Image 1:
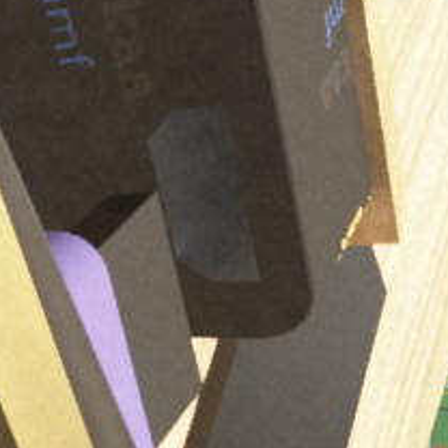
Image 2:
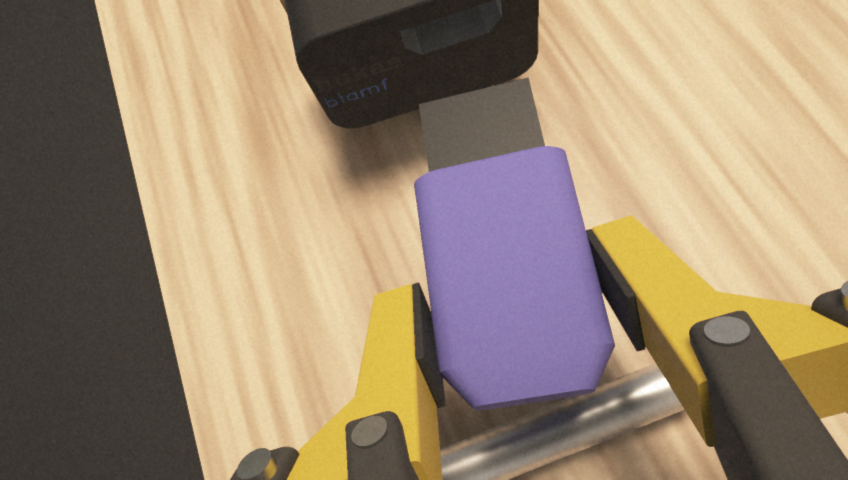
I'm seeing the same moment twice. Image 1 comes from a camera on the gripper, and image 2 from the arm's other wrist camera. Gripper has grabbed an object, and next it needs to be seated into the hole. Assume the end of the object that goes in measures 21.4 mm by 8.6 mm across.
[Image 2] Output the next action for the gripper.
Swing the object's tail end 7 deg right, pivoting on its tip. Turn it 2 deg clockwise, as seen from its tail end. Move the object 1 mm farther from the camera. Then push it straight in.
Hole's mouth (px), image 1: (201,198)
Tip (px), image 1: (140,293)
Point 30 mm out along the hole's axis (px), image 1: (93,354)
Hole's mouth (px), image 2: (452,29)
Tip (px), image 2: (475,102)
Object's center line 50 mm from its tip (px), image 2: (524,353)
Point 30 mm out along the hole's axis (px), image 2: (492,146)
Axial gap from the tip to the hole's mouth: 20 mm
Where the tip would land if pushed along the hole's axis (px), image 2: (449,27)
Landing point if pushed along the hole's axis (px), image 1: (208,193)

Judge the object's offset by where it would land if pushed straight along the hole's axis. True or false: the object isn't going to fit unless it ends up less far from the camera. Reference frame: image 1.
False

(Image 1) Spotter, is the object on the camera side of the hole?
Yes
